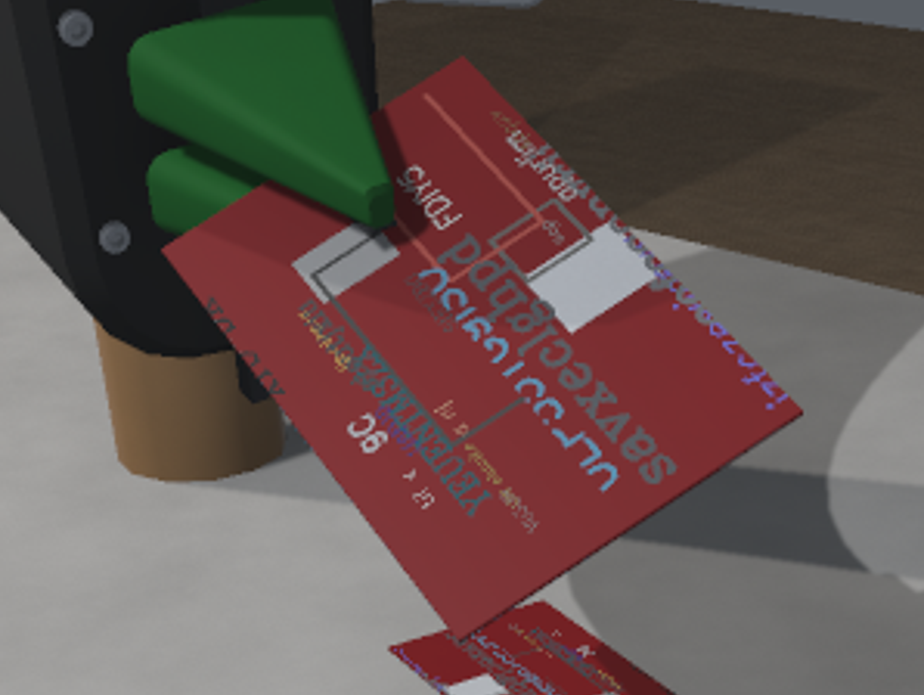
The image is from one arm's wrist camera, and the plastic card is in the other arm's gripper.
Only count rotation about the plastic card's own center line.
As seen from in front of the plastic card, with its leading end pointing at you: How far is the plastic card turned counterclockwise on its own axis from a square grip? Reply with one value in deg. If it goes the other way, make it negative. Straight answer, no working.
18
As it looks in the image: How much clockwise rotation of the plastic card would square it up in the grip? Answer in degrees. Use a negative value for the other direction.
18
